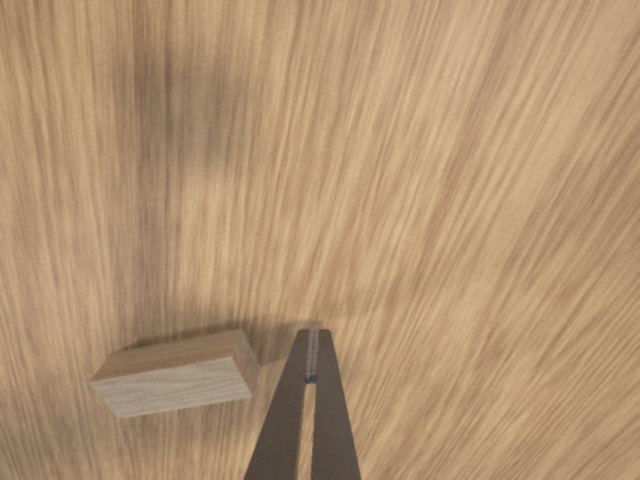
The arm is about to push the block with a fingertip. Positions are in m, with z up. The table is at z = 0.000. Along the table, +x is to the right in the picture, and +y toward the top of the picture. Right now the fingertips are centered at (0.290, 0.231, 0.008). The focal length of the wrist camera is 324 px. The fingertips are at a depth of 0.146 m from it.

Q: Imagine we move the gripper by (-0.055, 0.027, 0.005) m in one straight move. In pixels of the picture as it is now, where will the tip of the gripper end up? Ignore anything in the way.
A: (177, 286)

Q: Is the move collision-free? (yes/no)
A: yes
